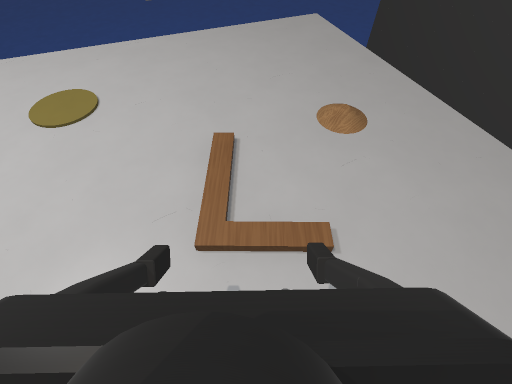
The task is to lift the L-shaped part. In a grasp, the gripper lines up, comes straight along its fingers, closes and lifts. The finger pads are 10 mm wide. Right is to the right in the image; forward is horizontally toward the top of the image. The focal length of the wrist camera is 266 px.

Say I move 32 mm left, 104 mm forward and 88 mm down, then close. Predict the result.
It's held firmly, and lifts cleanly.

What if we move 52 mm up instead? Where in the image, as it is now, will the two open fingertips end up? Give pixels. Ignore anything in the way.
(136, 198) and (326, 195)

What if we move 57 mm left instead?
(65, 256) and (202, 254)

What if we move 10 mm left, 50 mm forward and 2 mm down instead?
(171, 187) and (282, 185)

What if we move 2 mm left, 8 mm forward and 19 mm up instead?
(160, 225) and (306, 222)

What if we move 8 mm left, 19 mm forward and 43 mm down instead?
(180, 257) and (283, 256)

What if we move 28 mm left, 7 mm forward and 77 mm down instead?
(162, 291) and (256, 289)

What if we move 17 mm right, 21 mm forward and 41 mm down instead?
(214, 254) and (318, 252)

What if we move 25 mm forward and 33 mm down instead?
(189, 243) and (295, 241)
